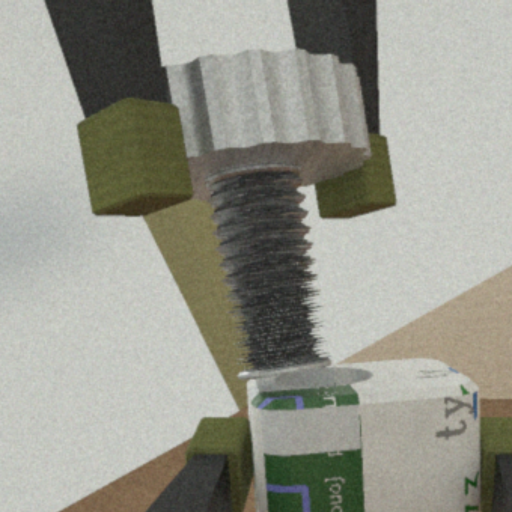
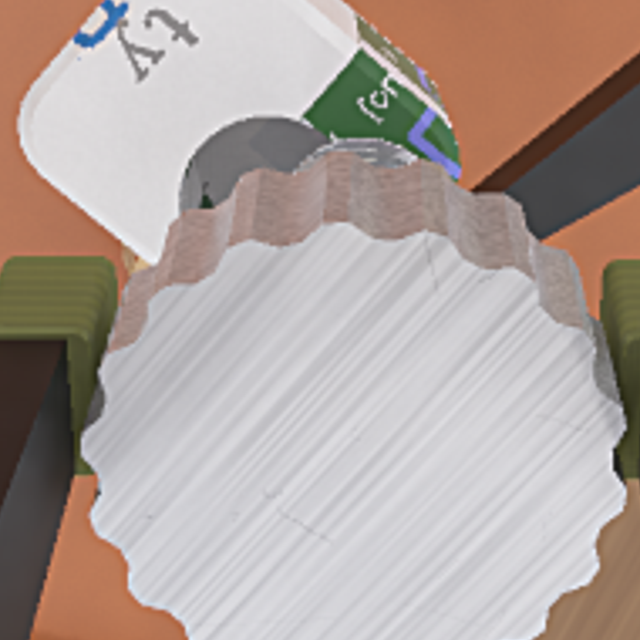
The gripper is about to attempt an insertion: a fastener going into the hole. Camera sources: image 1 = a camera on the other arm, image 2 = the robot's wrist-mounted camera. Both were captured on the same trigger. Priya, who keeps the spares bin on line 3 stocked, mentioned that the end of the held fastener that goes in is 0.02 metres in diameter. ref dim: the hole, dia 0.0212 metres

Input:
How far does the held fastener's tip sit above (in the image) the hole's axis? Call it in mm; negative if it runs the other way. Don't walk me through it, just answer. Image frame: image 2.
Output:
-0.4
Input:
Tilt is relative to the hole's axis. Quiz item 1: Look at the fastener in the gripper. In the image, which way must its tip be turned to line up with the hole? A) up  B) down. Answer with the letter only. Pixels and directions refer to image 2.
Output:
B
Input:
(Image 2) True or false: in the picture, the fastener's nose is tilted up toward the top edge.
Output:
True
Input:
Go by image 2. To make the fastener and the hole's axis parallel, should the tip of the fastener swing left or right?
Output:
left
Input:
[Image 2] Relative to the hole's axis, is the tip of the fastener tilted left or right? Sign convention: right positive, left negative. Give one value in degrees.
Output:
+2.0
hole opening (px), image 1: [323, 376]
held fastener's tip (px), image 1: [286, 372]
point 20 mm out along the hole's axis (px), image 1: [318, 283]
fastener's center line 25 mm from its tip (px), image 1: [265, 250]
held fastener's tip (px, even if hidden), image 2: [362, 212]
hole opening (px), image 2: [268, 204]
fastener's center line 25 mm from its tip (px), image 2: [359, 310]
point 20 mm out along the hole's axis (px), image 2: [263, 247]
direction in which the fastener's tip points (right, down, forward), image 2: [0.01, -0.39, 0.92]
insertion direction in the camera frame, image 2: [-0.02, -0.22, 0.98]
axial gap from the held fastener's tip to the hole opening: 2.8 mm
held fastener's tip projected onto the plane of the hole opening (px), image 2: [362, 206]
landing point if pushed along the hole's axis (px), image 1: [286, 386]
